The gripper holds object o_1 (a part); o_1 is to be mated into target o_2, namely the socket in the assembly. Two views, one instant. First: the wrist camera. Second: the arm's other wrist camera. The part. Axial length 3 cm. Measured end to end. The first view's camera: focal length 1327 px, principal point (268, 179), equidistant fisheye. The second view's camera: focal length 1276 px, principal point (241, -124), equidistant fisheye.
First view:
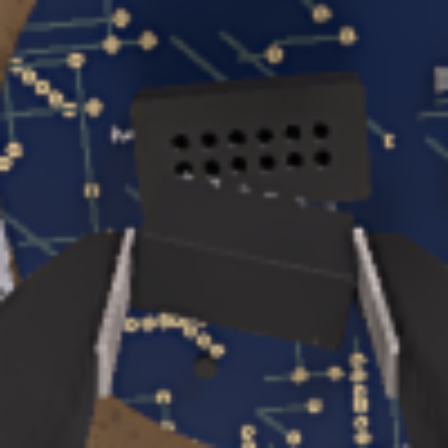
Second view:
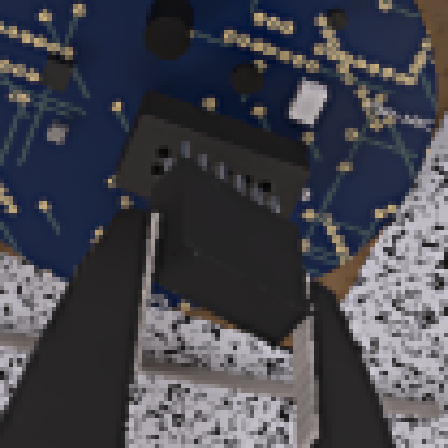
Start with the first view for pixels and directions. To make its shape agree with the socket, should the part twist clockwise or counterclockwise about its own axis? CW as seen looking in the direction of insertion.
Counterclockwise
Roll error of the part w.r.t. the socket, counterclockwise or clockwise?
Clockwise
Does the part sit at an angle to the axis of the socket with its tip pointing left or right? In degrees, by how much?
4° right
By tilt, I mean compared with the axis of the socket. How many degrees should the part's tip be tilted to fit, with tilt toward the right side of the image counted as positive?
-4°
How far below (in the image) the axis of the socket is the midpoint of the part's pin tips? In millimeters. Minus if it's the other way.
5.1
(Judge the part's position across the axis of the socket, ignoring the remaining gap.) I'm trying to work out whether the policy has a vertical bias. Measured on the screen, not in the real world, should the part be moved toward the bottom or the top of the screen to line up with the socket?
Top
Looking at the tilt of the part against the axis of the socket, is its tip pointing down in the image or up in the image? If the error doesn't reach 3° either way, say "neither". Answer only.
neither
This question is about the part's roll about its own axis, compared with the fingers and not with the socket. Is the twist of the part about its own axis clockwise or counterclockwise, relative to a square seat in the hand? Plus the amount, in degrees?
11° clockwise
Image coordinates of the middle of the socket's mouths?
(251, 150)
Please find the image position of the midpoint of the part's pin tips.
(254, 207)
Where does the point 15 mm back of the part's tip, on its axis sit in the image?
(248, 246)
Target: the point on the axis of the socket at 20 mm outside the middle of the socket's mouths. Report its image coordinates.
(254, 193)
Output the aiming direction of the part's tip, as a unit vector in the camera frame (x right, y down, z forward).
[0.04, -0.26, 0.96]
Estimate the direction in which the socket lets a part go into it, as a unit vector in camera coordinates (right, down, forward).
[-0.03, -0.25, 0.97]
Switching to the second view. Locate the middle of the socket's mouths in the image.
(211, 179)
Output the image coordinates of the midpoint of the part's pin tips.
(222, 181)
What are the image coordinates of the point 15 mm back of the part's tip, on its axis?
(226, 236)
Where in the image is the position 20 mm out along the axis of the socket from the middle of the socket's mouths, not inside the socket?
(207, 249)
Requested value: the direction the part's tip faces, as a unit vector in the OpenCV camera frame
[-0.05, -0.33, 0.94]
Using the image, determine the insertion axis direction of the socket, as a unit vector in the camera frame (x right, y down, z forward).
[0.01, -0.32, 0.95]
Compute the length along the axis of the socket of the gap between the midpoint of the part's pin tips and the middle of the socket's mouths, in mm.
7.9
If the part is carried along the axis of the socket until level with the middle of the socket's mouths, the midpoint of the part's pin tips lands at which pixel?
(224, 155)
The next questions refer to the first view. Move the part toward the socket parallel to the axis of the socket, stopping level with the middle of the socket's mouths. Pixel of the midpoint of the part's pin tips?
(253, 190)
